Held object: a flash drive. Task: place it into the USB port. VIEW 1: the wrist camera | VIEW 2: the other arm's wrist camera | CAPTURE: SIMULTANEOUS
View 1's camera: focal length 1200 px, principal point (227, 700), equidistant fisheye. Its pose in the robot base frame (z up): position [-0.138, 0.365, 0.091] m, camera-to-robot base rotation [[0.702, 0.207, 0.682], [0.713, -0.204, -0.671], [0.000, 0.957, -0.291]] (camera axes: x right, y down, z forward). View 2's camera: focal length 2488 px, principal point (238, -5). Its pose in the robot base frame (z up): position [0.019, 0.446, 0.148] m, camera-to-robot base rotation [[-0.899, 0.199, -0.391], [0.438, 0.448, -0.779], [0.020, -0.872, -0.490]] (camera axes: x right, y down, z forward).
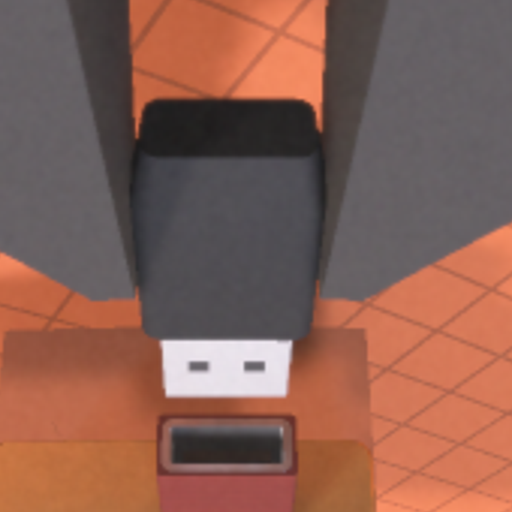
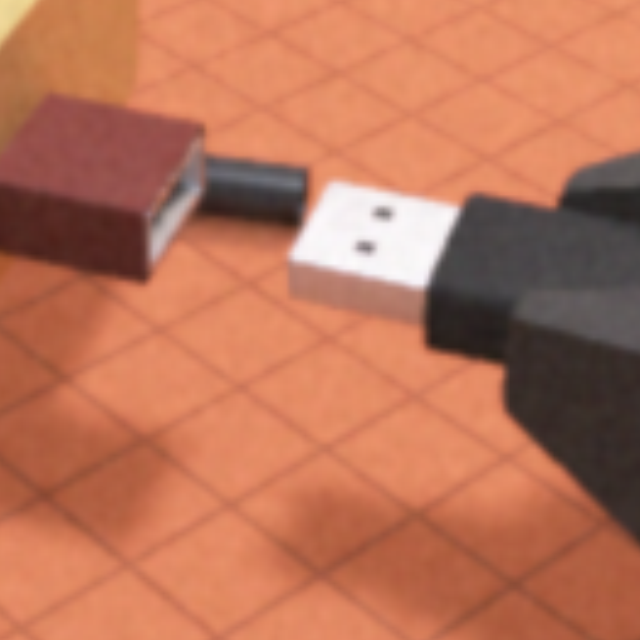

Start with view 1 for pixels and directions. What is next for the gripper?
Move the flash drive 0.1 cm towards the camera. Then guide it straight in.
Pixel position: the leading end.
(226, 378)
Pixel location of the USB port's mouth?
(226, 444)
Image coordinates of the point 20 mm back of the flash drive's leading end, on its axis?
(227, 255)
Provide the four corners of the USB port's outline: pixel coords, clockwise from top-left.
(170, 426), (283, 426), (284, 464), (169, 464)
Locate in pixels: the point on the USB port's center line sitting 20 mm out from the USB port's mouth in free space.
(226, 341)
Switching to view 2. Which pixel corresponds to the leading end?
(308, 239)
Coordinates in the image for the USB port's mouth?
(175, 202)
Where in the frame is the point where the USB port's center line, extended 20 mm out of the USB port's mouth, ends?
(399, 249)
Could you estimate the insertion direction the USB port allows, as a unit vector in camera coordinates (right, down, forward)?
[-0.95, -0.17, 0.27]
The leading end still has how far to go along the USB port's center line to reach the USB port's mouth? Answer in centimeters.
1.2 cm
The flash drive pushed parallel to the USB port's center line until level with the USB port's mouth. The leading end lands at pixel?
(176, 211)
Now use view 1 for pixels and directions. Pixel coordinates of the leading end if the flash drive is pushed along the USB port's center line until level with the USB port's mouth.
(226, 437)
